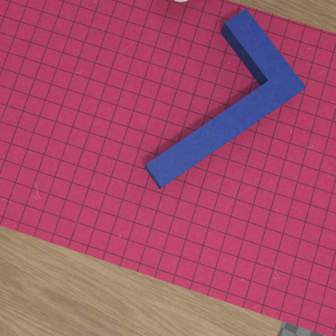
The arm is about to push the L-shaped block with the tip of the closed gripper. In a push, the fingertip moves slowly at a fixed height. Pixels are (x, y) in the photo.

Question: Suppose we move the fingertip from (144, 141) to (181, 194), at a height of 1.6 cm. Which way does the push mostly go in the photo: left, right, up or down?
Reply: down

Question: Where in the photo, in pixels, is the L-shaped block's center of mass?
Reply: (233, 104)

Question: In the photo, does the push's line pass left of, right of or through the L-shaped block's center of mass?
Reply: Left of it

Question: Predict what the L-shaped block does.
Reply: It slides, and turns counterclockwise by about 20° (seen from above).
